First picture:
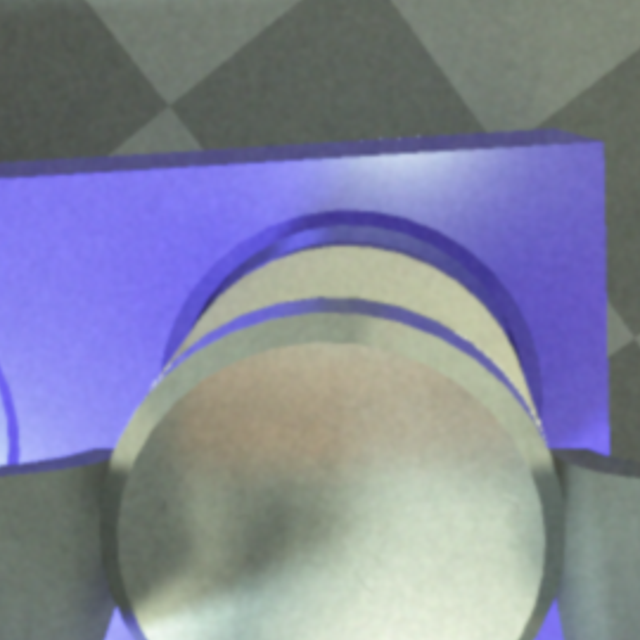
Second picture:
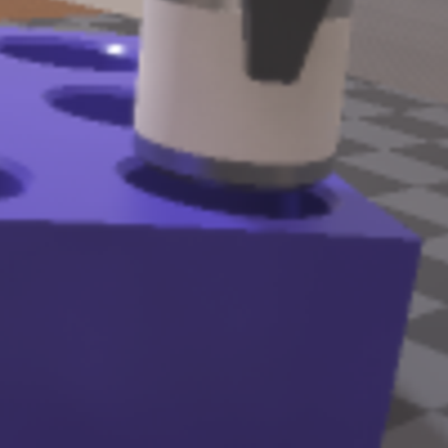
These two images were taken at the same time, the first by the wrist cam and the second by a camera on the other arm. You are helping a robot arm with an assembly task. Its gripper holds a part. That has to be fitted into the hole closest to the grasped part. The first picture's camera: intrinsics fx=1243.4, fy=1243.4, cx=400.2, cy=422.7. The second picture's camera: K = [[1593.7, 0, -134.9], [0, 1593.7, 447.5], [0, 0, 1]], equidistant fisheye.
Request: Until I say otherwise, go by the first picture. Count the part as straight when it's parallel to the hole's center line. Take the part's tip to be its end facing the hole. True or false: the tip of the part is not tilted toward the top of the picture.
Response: False
